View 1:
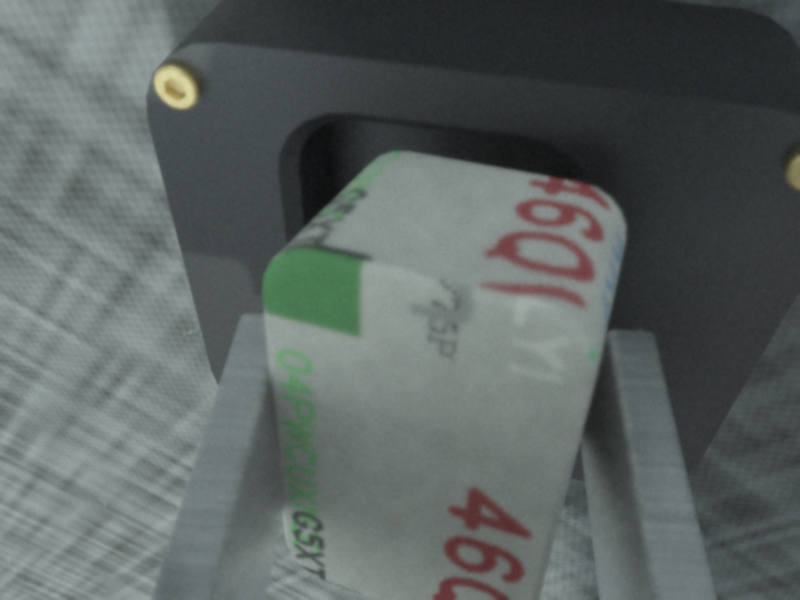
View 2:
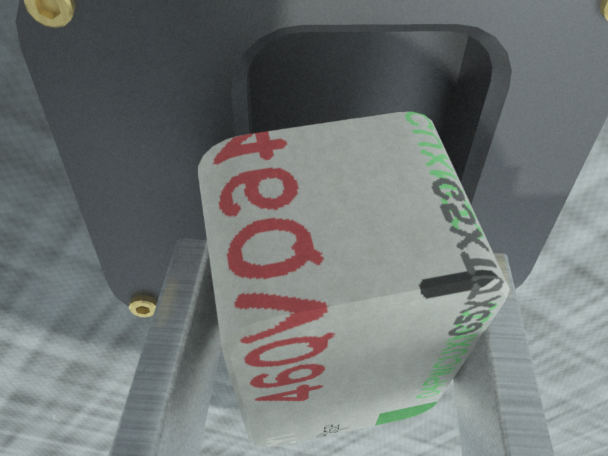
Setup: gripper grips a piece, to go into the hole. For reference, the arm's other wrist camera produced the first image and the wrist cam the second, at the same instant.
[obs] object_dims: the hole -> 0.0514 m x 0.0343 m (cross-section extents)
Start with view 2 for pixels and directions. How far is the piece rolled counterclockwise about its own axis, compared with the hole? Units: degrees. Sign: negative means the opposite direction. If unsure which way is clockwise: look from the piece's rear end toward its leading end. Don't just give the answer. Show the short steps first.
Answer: Across its leading end, its midline runs from (220, 246) to (406, 215)
Matched to the hole, that would run from (219, 245) to (405, 217)
So it's rolled about 2° counterclockwise
Final answer: 2

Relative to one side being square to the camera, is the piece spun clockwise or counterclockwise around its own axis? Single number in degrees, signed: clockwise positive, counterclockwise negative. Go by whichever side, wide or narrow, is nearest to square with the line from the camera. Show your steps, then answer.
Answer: Across its leading end, its midline runs from (220, 246) to (406, 215)
Square to the camera, that would run from (223, 254) to (407, 206)
So it's rolled about 9° clockwise
Final answer: 9

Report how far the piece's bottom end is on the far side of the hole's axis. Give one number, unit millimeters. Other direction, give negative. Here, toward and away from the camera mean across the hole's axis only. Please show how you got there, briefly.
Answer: View 2: leading end at (315, 230), hole at (359, 188)
View 1: leading end at (472, 337), hole at (423, 301)
Let g be the gap along the axis, d the offset away from view 2's camera, and s the offset to the right in view 2
s ≈ -7.8 mm
In view 2 it looks 5.0 mm out along the axis: 0.69 g + 0.73 d + 0.05 s = 5.0
In view 1 it looks 2.9 mm out along the axis: 0.71 g - 0.67 d + 0.21 s = 2.9
Solving: g = 7.1 mm, d = 0.7 mm
Final answer: 0.7

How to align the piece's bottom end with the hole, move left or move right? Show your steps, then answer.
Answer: Leading end at (315, 230), hole at (359, 188)
Gap along the axis ≈ 7.0 mm
Pushed straight in, it lands at (312, 199)
Its miss has a component of 48.5 px left
Scale that way ≈ 6.23 px/mm
Offset = 48.5 / 6.23 = 7.8 mm
Final answer: right

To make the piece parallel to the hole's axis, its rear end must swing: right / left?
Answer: left

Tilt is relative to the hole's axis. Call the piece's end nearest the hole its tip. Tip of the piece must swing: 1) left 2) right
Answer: 2

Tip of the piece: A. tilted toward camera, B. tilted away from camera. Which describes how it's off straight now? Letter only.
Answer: A

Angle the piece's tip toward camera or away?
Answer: away
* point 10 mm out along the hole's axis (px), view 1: (409, 354)
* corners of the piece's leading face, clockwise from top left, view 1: (368, 147), (629, 194), (557, 491), (365, 434)
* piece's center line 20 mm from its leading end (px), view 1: (422, 444)
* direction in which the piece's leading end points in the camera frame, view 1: [0.35, -0.53, 0.78]
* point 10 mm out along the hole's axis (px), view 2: (367, 234)
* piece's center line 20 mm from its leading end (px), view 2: (347, 352)
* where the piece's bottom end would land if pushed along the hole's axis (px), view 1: (479, 299)
